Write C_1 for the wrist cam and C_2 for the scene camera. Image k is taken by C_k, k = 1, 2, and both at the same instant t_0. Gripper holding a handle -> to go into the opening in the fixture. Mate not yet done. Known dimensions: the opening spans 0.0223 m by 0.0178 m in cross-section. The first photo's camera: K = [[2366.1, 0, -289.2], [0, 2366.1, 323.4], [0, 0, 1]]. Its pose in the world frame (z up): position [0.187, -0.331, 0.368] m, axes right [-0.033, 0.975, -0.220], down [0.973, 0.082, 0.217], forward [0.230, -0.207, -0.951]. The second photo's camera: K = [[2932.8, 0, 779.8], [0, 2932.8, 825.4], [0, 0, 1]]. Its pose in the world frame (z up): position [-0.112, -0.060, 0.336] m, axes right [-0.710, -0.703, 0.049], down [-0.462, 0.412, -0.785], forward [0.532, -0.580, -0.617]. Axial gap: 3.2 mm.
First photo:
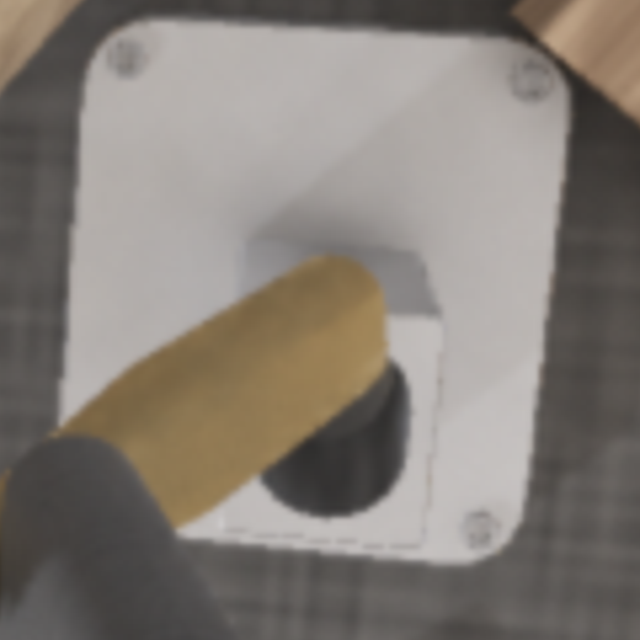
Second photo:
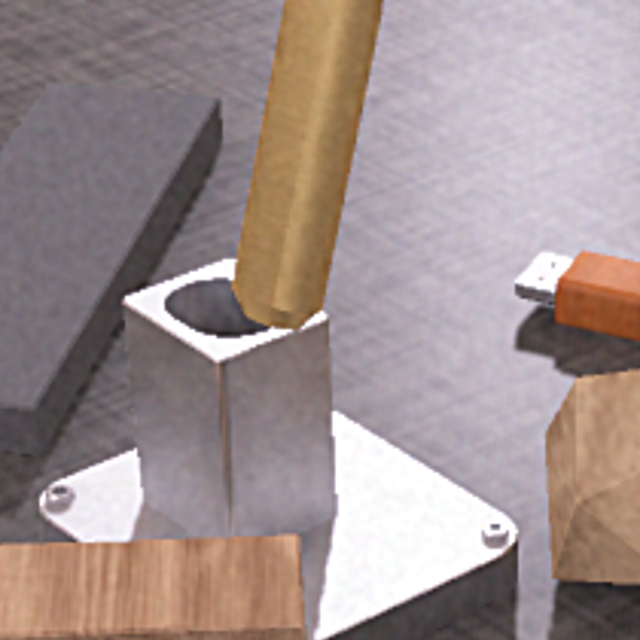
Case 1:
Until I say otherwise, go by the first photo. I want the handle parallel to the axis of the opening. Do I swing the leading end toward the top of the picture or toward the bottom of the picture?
Down

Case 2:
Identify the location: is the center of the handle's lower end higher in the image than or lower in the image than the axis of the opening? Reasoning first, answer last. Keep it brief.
Leading end at (345, 318), opening at (330, 426)
Gap along the axis ≈ 3.2 mm
Pushed straight in, it lands at (344, 312)
Its miss has a component of 115.3 px toward the top of the picture
Scale that way ≈ 8.46 px/mm
Offset = 115.3 / 8.46 = 13.6 mm
=> Higher

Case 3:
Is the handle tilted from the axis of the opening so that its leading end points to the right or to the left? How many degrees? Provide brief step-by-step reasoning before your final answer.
Leading end at (345, 318)
50 mm back along its center line: (182, 430)
If it were straight, that would be at (364, 433)
The difference has a component of 181.2 px to the left
At about 10.91 px/mm, that's 181.2 / 10.91 = 16.6 mm
Its tail end leans asin(16.6 / 50) = 19° that way, so its leading end points to the right
=> Right, 19 deg

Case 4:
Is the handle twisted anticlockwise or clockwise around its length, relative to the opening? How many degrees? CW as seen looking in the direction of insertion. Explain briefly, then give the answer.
Across its leading end, its midline runs from (342, 276) to (348, 359)
Matched to the opening, that would run from (349, 276) to (341, 359)
So it's rolled about 9° anticlockwise
=> Anticlockwise, 9 deg
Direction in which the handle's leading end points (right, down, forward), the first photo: [0.53, -0.22, 0.82]
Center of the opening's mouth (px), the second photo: (225, 307)
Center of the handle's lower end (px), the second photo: (272, 321)
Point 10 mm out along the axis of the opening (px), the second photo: (221, 253)
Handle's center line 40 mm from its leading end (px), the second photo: (318, 82)
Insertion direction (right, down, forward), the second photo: [-0.05, 0.79, 0.62]
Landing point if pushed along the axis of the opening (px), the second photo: (273, 338)
